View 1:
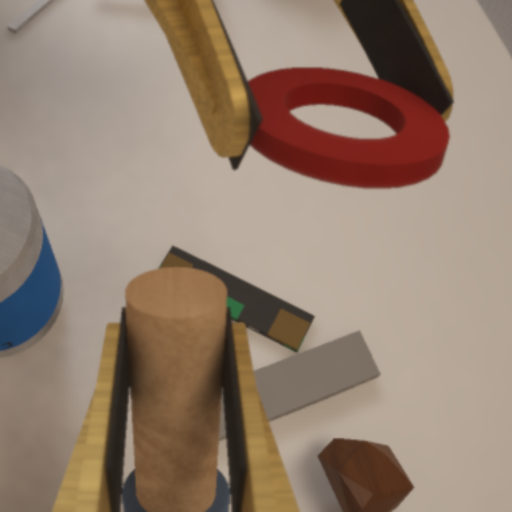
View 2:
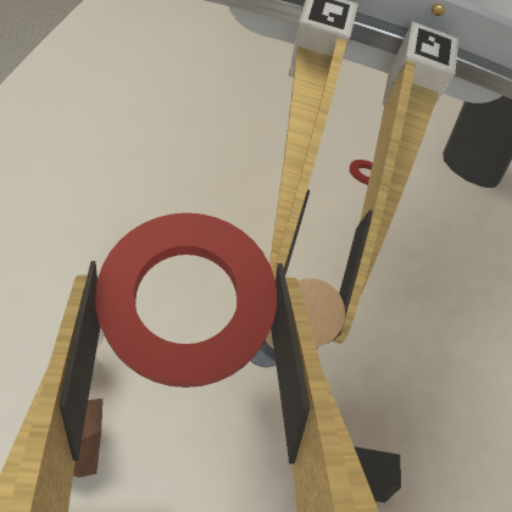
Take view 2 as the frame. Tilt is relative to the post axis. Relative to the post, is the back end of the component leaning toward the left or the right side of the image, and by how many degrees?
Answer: Toward the right side, 3 degrees
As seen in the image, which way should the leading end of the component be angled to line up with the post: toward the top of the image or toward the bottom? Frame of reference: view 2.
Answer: top
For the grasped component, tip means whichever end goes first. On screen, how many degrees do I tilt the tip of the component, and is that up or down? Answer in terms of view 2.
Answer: 13°, up
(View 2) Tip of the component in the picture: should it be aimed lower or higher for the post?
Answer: higher
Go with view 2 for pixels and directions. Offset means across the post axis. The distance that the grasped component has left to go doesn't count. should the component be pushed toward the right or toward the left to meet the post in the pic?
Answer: toward the right
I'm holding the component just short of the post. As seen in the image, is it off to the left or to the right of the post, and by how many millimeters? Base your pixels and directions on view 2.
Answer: To the left, 31 mm
